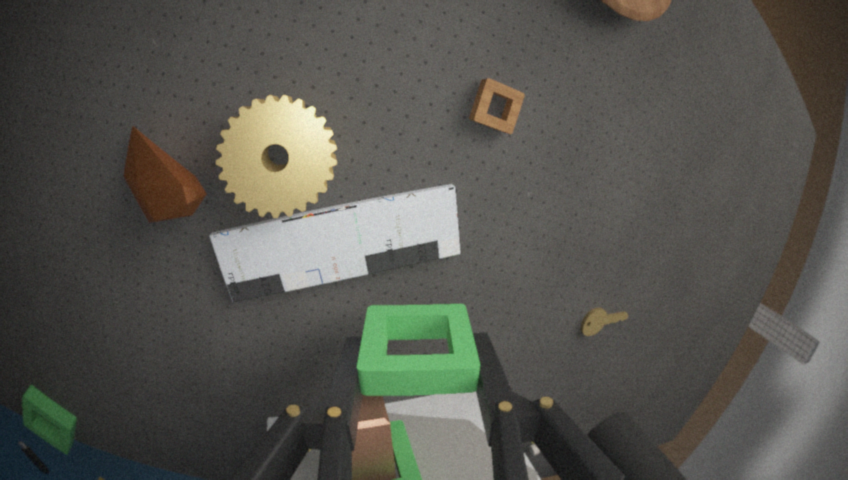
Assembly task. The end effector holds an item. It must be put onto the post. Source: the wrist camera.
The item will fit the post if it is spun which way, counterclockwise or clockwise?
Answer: counterclockwise

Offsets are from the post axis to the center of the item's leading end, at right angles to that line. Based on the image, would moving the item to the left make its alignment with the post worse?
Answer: No

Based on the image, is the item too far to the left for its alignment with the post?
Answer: No

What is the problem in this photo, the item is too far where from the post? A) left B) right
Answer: B

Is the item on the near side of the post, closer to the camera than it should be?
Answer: No

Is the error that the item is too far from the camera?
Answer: Yes
